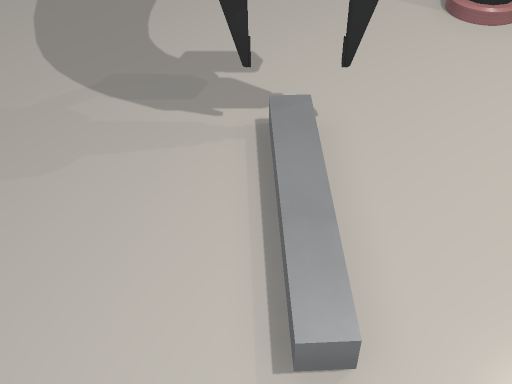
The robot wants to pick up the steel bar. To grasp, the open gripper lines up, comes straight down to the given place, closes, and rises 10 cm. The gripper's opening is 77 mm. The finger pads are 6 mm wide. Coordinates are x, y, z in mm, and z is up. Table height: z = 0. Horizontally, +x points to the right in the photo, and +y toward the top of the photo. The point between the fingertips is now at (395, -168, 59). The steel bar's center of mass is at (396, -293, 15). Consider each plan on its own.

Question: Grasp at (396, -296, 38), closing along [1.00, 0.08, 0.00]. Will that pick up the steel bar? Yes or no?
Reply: No

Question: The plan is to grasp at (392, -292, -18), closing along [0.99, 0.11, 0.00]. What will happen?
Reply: A finger hits the table on the way in.

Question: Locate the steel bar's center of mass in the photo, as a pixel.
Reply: (303, 205)
